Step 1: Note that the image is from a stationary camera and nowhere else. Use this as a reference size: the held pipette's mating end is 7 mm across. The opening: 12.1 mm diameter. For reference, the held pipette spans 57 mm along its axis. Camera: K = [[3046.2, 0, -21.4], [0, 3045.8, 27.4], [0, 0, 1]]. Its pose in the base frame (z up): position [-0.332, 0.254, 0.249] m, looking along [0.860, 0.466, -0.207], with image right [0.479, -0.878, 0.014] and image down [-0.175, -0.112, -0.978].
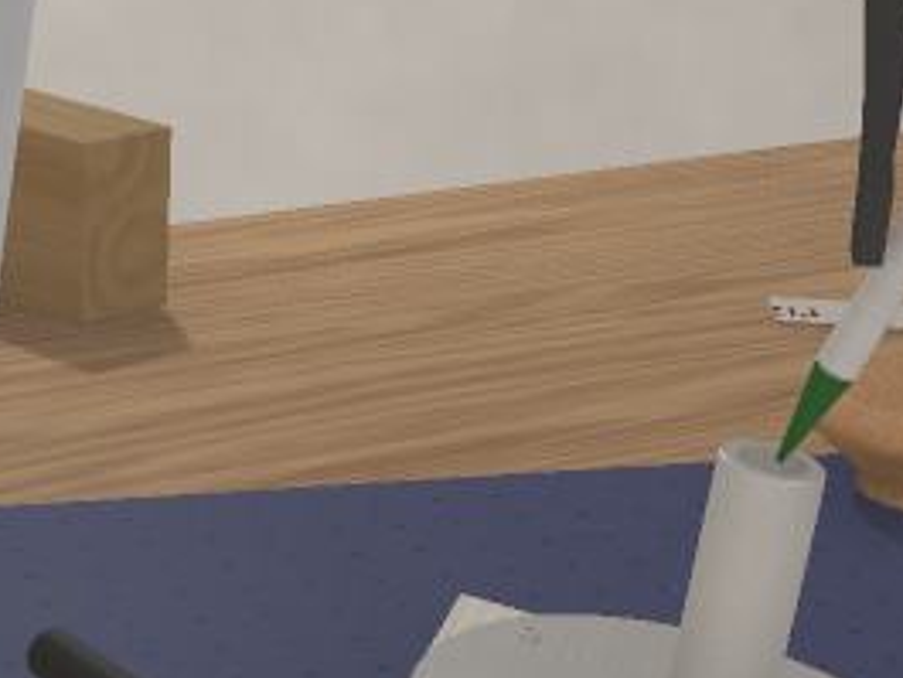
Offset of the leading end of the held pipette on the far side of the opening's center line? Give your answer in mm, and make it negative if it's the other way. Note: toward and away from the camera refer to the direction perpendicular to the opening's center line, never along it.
-3.4
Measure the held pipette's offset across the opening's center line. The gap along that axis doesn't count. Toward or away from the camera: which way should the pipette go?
Away from the camera
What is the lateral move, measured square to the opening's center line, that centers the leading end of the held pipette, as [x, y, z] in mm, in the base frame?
[3.2, 1.5, 0.1]
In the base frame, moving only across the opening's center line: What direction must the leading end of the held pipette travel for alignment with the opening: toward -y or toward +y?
+y
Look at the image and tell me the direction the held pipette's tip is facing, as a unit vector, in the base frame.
[-0.09, 0.41, -0.91]
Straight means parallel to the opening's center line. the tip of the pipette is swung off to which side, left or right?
left
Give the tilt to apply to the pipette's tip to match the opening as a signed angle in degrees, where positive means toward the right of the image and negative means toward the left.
+17°
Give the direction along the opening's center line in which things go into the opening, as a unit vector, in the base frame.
[-0.02, 0.14, -0.99]
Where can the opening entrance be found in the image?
(773, 460)
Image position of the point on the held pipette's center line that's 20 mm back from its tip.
(838, 363)
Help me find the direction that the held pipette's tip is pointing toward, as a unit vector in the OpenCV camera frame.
[-0.42, 0.86, 0.31]
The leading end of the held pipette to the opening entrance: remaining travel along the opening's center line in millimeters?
1.5 mm
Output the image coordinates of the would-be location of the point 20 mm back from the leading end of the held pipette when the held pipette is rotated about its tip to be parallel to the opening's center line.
(804, 350)
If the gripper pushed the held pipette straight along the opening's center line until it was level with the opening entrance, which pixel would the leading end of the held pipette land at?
(777, 468)
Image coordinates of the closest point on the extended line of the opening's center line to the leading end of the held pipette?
(774, 452)
